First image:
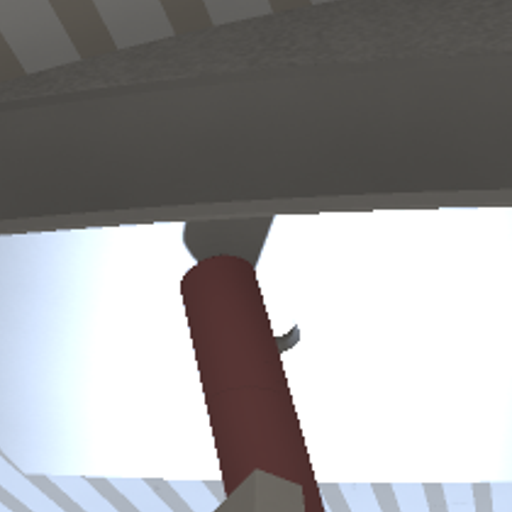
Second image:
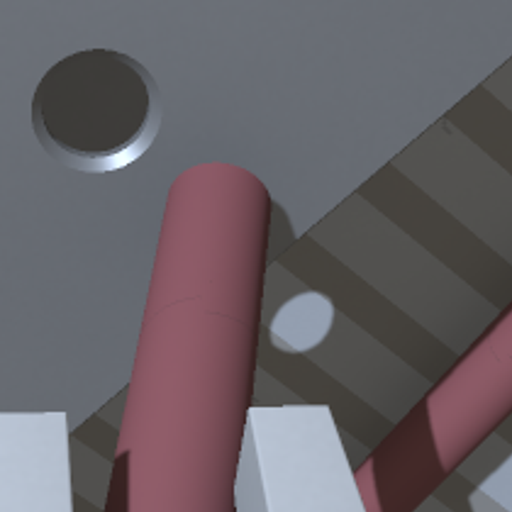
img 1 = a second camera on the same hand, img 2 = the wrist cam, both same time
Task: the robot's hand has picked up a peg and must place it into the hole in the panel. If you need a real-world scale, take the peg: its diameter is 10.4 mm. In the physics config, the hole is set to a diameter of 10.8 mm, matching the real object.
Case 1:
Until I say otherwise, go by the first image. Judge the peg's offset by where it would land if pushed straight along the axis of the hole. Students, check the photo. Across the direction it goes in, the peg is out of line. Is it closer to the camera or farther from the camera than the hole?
Closer
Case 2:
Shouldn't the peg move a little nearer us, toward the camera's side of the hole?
No
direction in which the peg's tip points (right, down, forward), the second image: [0.21, -0.62, 0.75]
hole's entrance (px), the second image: (96, 112)
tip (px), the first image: (217, 278)
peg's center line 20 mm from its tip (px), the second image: (199, 337)
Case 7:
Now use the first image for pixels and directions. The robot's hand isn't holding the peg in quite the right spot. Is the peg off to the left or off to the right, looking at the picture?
It's off to the left.
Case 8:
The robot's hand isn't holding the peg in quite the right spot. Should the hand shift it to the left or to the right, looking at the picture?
It should shift it to the right.
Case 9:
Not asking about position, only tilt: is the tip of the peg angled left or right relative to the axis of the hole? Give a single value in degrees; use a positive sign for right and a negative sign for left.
-18.1
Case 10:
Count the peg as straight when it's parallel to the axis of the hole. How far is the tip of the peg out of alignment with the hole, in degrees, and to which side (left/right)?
18.1 degrees, left
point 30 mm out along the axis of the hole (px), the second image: (123, 250)
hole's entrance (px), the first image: (257, 331)
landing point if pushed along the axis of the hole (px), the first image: (218, 268)
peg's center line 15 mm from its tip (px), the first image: (240, 367)
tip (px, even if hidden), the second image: (219, 199)
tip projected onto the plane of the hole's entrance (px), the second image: (217, 193)
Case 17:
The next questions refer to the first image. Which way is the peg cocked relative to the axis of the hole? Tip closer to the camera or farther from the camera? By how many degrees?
5.9 degrees farther
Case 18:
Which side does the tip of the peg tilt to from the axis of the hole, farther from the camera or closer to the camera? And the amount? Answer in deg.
5.9 degrees farther
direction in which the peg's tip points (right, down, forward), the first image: [-0.18, -0.80, 0.58]
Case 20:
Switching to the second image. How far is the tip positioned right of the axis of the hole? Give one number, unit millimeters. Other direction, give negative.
9
